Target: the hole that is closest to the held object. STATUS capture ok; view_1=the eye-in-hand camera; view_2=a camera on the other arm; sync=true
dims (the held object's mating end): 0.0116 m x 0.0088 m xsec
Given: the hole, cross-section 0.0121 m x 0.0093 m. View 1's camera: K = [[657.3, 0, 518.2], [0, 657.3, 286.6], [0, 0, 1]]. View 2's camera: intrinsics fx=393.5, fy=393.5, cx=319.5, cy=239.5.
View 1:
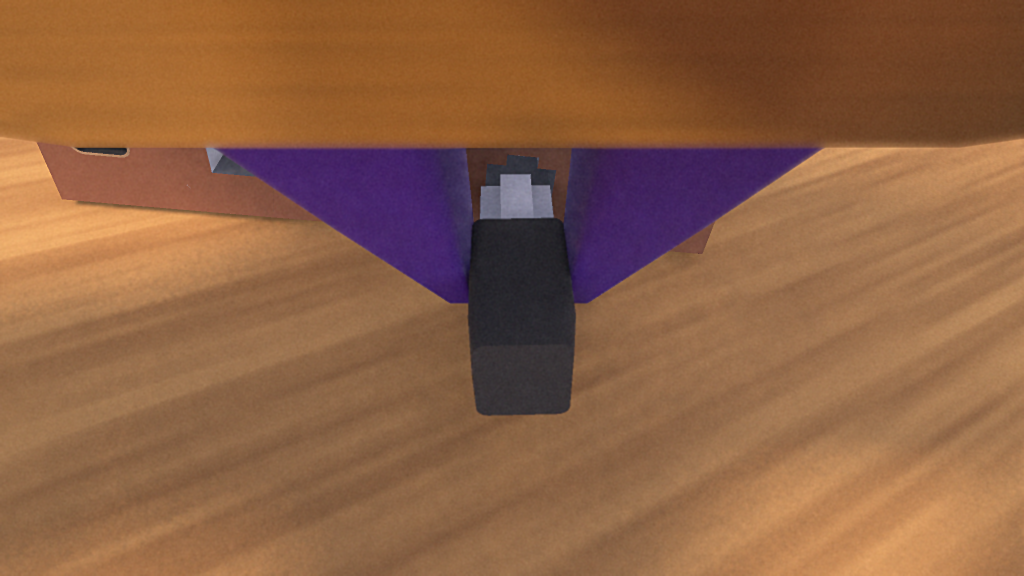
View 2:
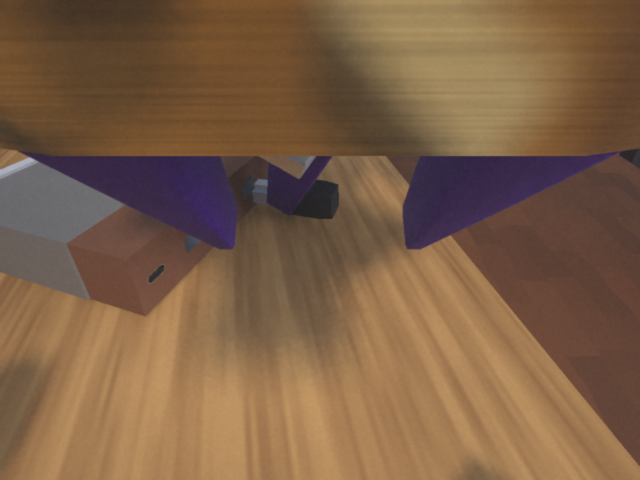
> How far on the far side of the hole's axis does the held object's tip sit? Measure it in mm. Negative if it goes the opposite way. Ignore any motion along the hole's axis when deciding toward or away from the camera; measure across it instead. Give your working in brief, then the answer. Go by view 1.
View 1: leading end at [515, 201], hole at [519, 183]
View 2: leading end at [257, 190], hole at [249, 187]
Let g be the gap along the axis, d the offset away from view 1's camera, and s the offset to the right in view 1
s ≈ -0.7 mm
In view 1 it looks 3.0 mm out along the axis: 0.56 g + 0.83 d = 3.0
In view 2 it looks 4.3 mm out along the axis: 0.89 g + 0.27 d + 0.36 s = 4.3
Solving: g = 5.1 mm, d = 0.2 mm
=> 0.2
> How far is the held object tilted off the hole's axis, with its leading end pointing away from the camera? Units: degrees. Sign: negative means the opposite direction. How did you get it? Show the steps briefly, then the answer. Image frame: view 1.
If it were straight, the held object would be seen about 36° from end-on
It's seen about 33° from end-on
Its back end leans 36 - 33 = 3° towards the camera, so its leading end points away from the camera
=> 3
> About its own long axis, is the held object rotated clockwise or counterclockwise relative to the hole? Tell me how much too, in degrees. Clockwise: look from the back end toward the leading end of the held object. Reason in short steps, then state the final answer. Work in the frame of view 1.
Across its leading end, its midline runs from [481, 201] to [549, 200]
Matched to the hole, that would run from [481, 198] to [548, 203]
So it's rolled about 6° counterclockwise
=> counterclockwise, 6°
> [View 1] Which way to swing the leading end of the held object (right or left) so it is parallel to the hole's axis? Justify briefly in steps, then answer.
Leading end at [515, 201]
30 mm back along its center line: [520, 322]
If it were straight, that would be at [514, 328]
The difference has a component of 6.1 px right
At about 7.23 px/mm, that's 6.1 / 7.23 = 0.8 mm
Its back end leans asin(0.8 / 30) = 2° that way, so its leading end points left
=> right
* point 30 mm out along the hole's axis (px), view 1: [519, 302]
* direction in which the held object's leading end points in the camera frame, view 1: [-0.03, -0.65, 0.76]
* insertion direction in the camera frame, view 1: [0.00, -0.68, 0.73]
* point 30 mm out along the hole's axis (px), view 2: [304, 198]
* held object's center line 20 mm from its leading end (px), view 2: [294, 195]
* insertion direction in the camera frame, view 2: [-0.94, -0.21, 0.27]
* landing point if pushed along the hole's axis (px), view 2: [248, 189]
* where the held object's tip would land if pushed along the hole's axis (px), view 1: [515, 184]
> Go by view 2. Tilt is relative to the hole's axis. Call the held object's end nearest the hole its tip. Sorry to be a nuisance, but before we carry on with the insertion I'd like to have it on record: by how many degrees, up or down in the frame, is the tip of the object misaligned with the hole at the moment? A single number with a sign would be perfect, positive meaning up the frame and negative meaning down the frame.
-3°
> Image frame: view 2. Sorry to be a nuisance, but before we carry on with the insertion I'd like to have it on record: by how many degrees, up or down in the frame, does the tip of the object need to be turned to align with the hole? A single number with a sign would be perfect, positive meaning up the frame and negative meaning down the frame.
+3°
